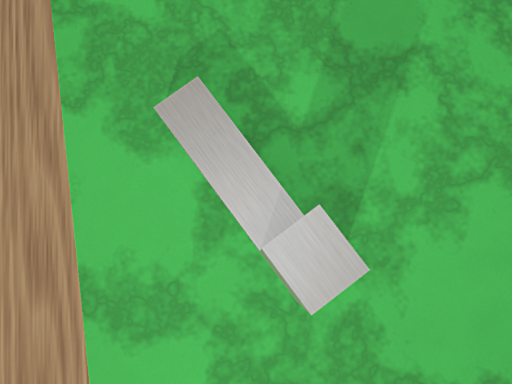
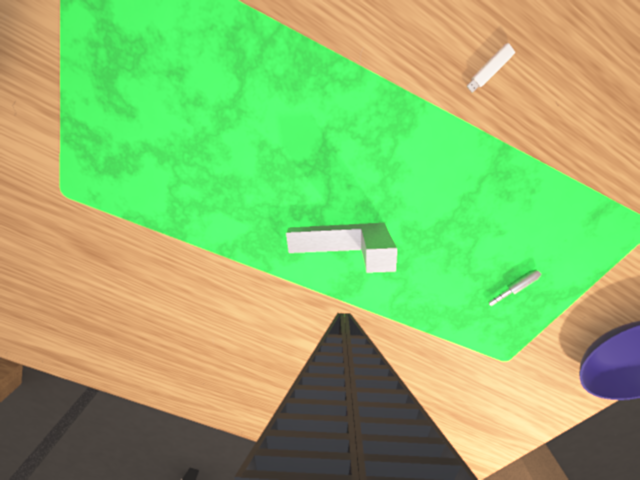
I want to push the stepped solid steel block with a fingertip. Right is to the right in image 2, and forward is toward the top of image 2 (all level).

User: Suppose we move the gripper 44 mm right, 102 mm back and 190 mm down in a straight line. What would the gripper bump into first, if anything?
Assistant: The table
